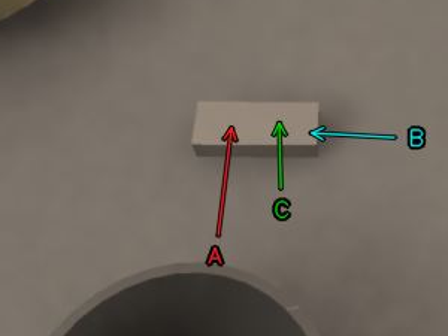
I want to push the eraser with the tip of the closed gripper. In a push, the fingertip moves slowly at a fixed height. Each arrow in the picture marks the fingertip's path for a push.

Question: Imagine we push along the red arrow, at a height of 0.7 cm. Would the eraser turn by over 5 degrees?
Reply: Yes

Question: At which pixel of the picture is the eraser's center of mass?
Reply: (258, 129)

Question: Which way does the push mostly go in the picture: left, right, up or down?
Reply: up

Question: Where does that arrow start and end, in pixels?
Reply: From (218, 235) to (231, 127)
